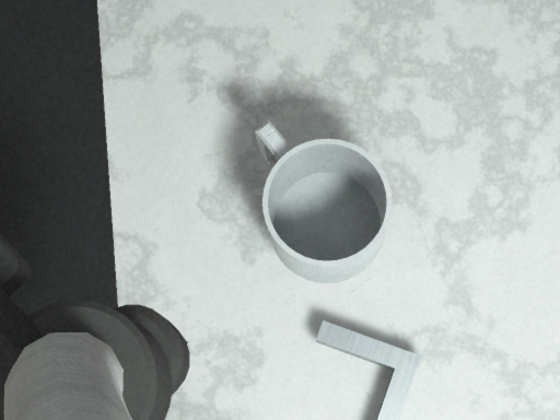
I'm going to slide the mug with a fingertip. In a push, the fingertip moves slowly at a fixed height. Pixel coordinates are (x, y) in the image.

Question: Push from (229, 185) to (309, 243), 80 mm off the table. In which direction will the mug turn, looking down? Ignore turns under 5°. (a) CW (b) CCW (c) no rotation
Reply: b
